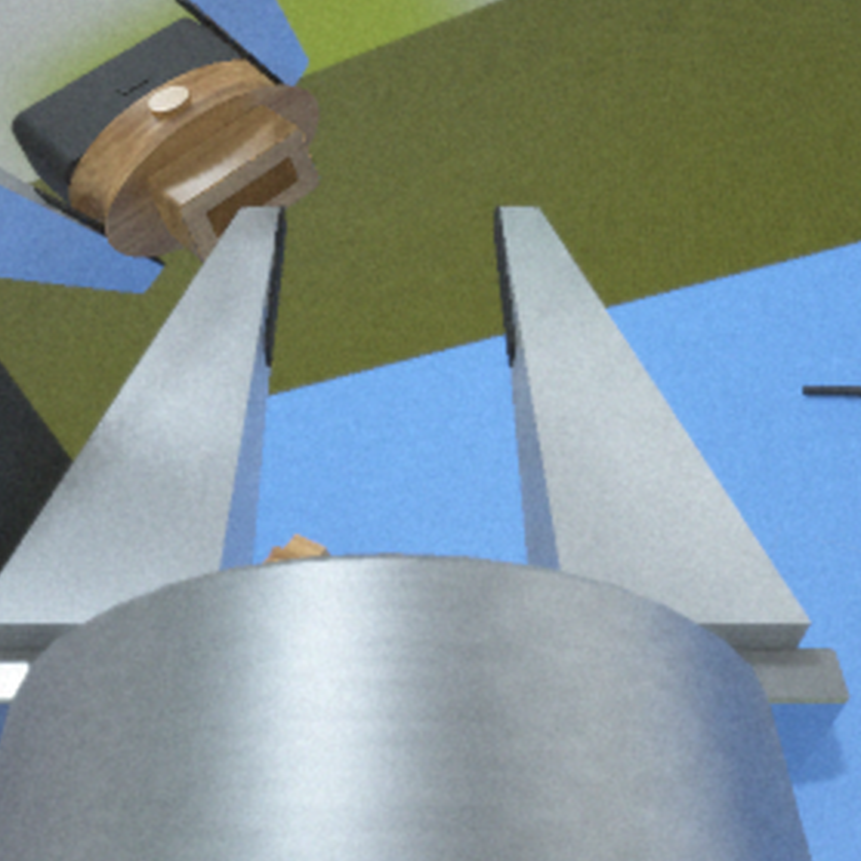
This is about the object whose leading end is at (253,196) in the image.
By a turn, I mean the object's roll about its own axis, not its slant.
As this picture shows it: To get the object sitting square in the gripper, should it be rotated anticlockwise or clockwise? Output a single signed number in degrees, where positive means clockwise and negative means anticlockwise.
-26
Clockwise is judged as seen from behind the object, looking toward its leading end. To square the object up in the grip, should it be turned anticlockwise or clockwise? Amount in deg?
26° clockwise
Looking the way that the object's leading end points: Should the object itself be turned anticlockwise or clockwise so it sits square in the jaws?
clockwise
